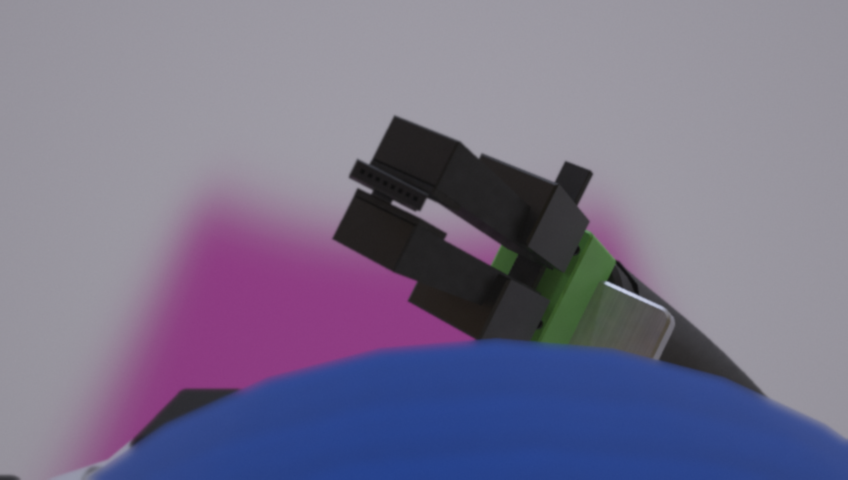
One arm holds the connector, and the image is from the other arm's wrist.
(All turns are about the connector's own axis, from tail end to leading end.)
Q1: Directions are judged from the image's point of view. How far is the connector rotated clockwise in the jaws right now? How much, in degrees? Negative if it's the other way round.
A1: 0

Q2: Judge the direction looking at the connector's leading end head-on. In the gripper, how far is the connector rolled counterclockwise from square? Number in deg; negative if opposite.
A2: 0

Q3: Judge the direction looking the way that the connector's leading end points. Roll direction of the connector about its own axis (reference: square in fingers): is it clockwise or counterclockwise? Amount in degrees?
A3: 0°
